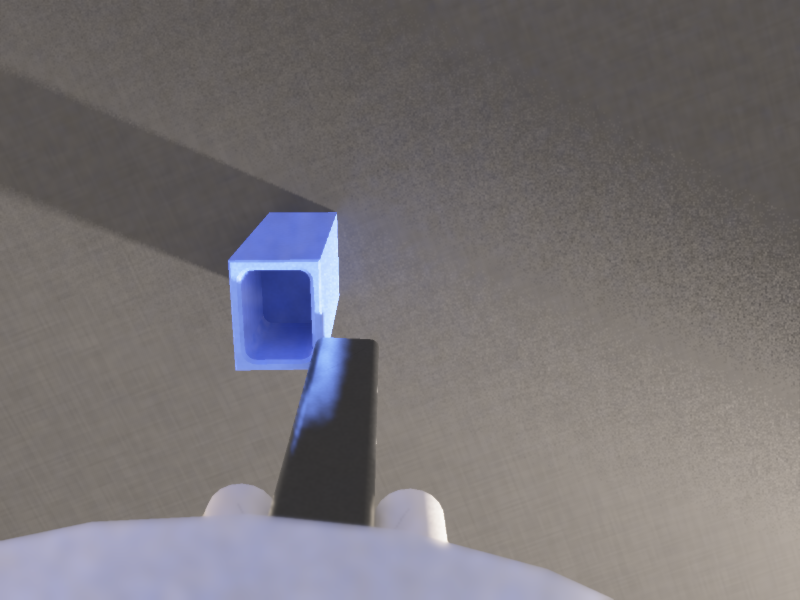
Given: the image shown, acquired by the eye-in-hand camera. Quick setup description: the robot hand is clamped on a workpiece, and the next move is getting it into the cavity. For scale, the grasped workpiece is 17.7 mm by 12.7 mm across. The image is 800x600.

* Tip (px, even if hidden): (346, 378)
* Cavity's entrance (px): (276, 316)
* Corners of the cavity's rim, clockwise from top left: (239, 271), (309, 270), (312, 360), (244, 361)
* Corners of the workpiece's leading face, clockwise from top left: (319, 339), (375, 341), (372, 416), (317, 414)
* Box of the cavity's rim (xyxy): [239, 270, 312, 361]
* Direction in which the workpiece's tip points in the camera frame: [-0.02, -0.27, 0.96]
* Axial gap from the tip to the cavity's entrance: 1.9 mm
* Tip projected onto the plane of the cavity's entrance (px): (346, 375)
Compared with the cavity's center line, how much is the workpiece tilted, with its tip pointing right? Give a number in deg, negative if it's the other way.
0
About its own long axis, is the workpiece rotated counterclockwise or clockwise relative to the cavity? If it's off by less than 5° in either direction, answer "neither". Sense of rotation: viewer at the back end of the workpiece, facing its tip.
neither
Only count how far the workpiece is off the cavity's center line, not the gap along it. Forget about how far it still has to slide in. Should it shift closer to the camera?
Yes
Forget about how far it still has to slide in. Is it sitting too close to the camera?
No
